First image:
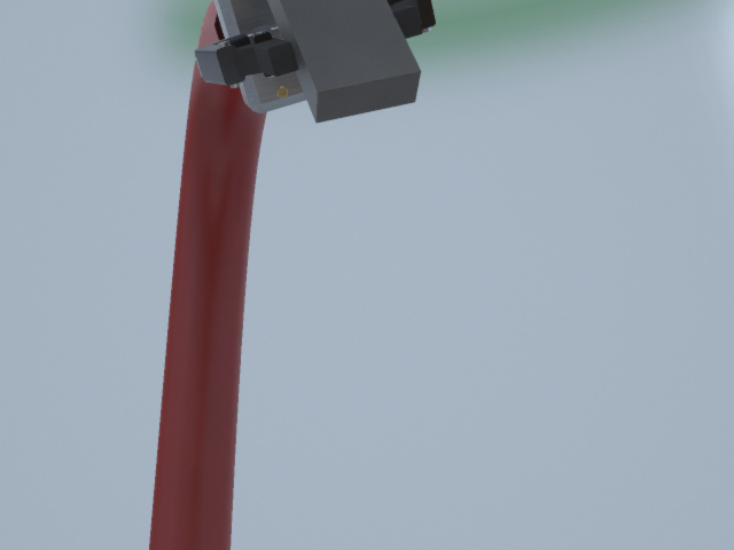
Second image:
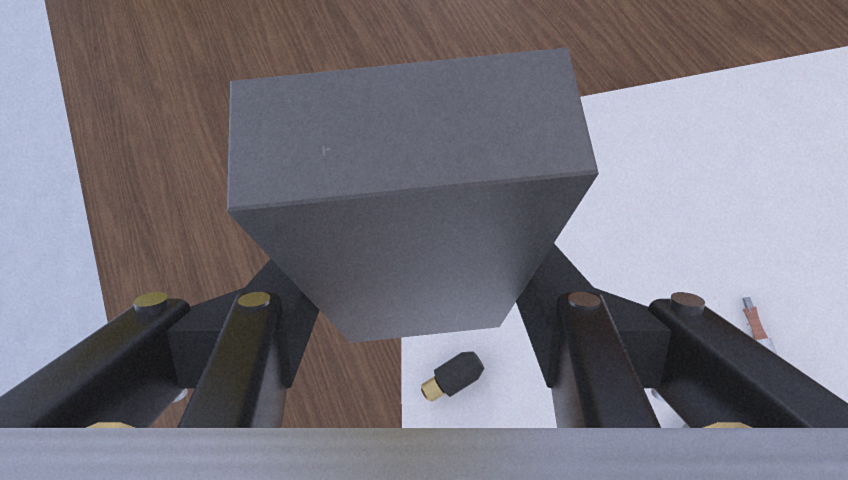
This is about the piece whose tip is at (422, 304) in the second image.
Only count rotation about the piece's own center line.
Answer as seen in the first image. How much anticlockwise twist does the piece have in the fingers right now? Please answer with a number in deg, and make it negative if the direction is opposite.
-6

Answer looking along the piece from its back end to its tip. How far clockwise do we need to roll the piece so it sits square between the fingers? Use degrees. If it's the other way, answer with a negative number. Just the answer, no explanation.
6
